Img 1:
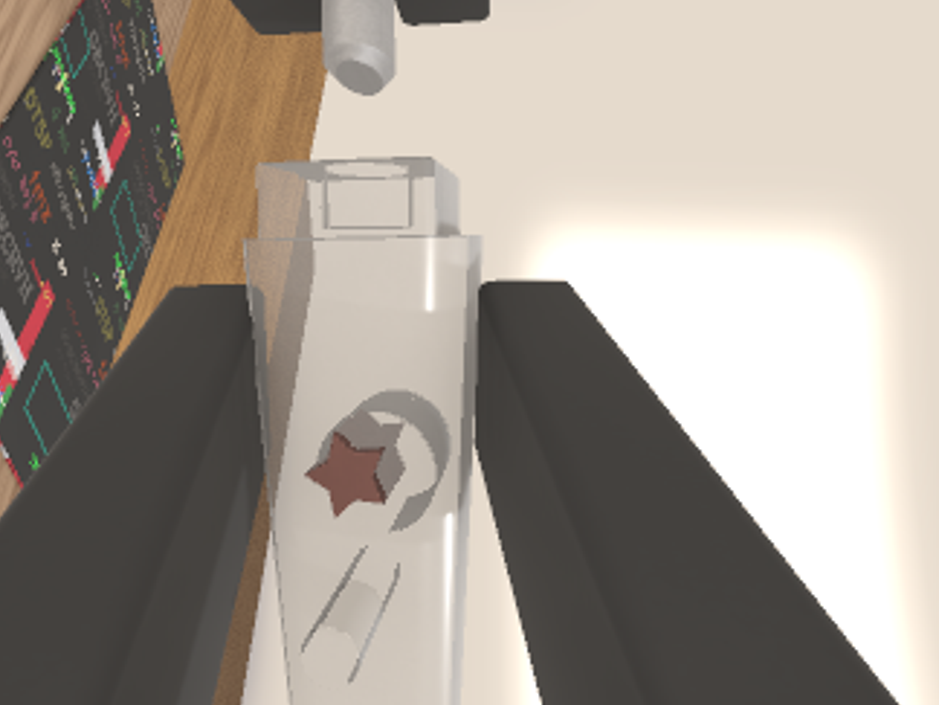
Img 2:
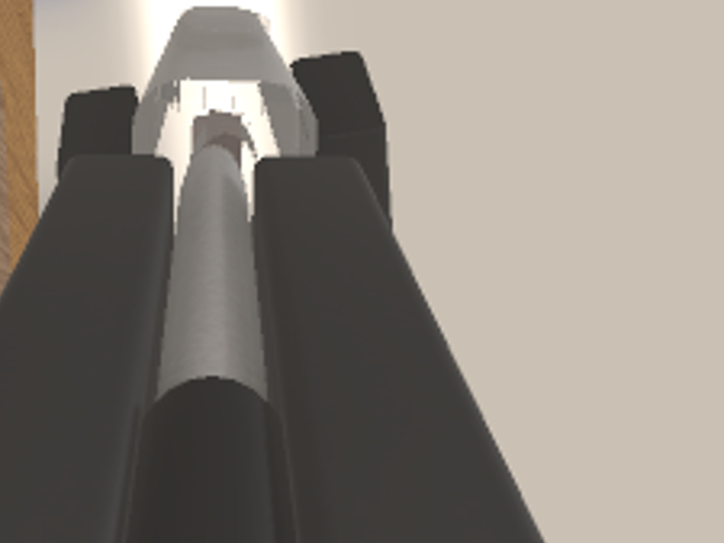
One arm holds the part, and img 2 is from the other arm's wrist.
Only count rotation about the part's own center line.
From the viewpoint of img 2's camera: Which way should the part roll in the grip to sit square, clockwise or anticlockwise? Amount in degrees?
11° anticlockwise

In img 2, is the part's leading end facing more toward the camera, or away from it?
Toward
